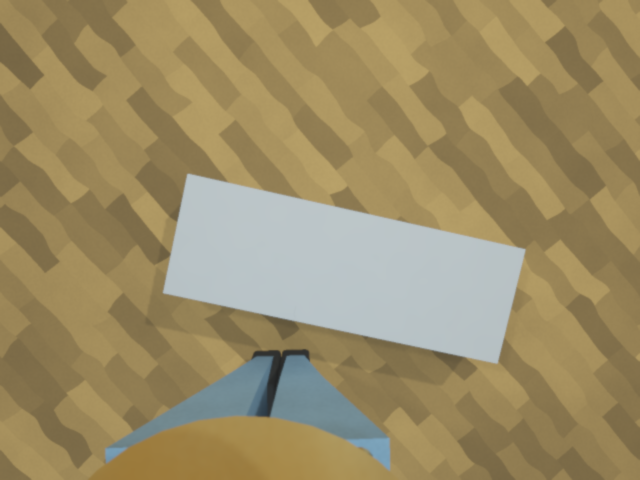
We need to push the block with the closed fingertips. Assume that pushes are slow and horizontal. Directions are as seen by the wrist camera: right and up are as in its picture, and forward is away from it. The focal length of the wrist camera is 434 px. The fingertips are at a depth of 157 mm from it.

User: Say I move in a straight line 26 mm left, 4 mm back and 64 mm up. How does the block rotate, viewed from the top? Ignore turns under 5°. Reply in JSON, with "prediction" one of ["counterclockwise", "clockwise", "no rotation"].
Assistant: {"prediction": "clockwise"}

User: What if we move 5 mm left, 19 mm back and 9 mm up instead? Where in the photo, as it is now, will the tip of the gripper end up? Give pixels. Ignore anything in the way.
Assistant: (259, 361)

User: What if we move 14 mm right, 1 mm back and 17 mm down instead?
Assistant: (321, 419)
